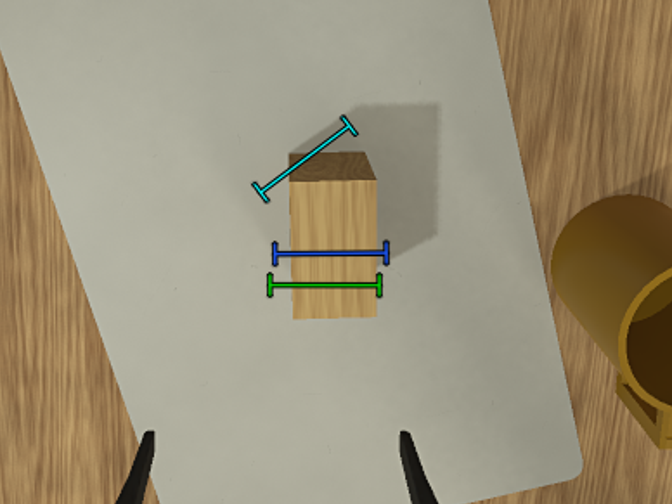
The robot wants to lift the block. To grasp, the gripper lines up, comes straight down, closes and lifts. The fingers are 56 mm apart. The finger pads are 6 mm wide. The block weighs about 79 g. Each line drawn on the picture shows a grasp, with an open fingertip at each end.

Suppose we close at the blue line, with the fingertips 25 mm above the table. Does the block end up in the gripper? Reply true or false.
true
